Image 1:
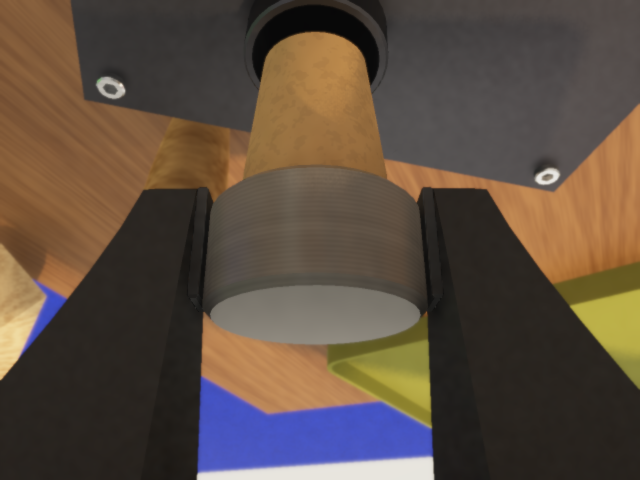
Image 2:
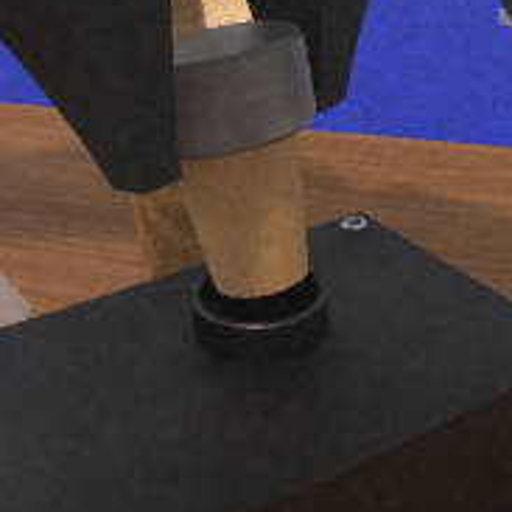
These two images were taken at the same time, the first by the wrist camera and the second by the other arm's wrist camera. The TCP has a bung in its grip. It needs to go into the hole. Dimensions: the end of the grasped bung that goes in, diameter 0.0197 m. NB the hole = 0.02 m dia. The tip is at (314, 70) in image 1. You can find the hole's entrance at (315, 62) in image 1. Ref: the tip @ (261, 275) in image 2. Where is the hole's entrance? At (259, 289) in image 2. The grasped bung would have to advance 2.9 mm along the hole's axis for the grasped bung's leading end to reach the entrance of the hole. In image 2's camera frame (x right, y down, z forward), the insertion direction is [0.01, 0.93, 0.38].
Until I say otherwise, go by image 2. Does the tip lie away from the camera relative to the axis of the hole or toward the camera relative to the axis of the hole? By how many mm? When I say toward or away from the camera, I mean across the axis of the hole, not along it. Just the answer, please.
1 mm toward

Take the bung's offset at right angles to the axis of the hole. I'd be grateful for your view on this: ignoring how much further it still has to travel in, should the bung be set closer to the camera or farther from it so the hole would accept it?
farther

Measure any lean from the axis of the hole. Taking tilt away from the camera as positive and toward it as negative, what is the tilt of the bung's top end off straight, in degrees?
+6°

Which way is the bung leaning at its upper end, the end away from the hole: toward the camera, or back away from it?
Back away from it
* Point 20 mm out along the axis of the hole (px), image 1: (310, 156)
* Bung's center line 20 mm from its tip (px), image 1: (315, 183)
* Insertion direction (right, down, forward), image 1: [0.04, -0.82, 0.57]
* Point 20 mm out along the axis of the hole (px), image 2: (253, 178)
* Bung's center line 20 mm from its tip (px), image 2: (237, 160)
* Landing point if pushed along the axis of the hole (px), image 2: (262, 291)
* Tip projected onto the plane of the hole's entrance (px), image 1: (315, 58)
